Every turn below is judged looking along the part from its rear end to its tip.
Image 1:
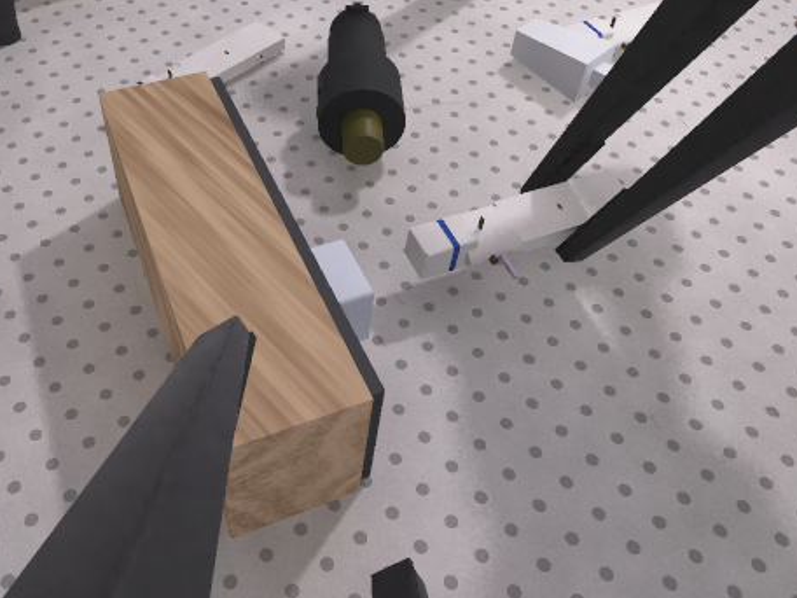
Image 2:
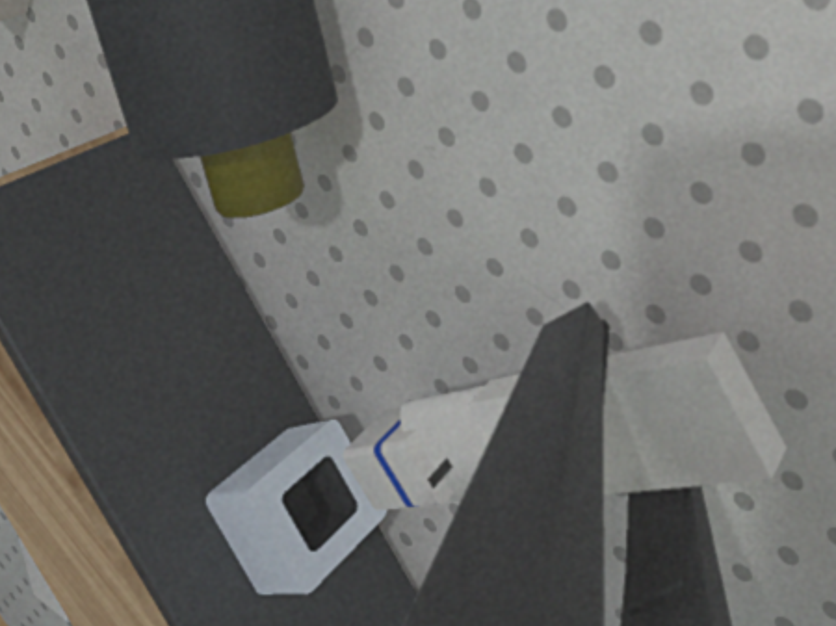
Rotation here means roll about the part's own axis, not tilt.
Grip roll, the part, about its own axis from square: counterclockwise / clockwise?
clockwise

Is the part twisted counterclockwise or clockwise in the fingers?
clockwise
